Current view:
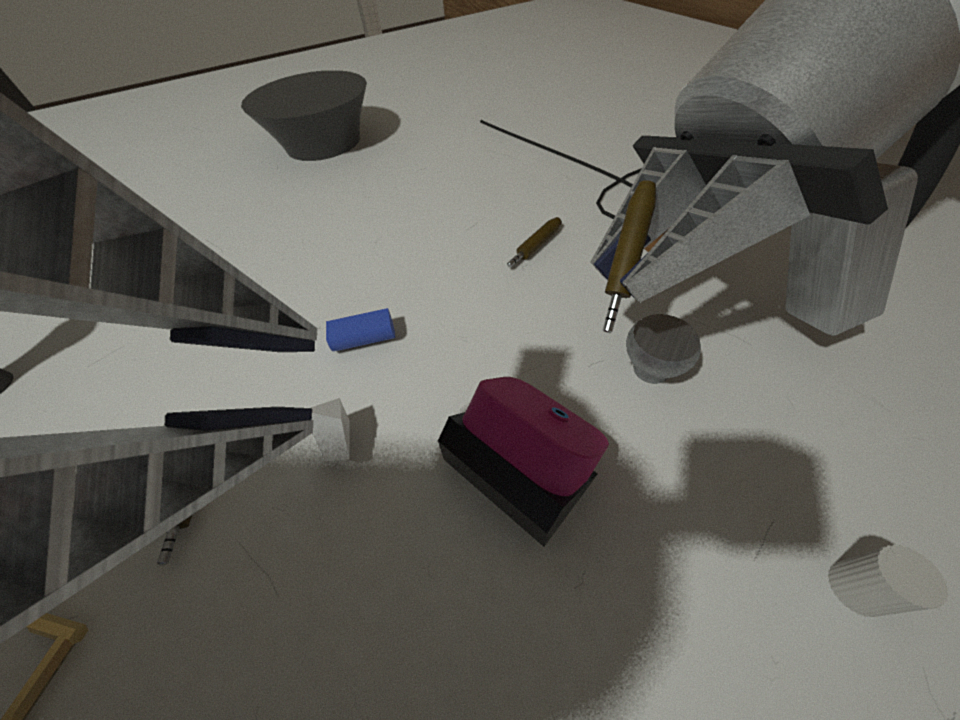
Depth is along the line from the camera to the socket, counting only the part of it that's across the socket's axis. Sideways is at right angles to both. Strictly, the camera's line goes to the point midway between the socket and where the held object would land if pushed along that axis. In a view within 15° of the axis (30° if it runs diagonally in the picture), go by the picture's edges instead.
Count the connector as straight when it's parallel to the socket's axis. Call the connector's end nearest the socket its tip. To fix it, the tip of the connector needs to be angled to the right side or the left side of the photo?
It needs to be angled to the left side.
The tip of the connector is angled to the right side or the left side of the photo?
It is angled to the right side.
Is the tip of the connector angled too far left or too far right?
Too far right
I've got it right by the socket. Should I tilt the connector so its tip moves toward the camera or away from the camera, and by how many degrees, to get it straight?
Tip away from the camera, 13°
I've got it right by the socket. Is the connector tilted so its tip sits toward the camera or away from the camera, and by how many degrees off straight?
Tip toward the camera, 13°
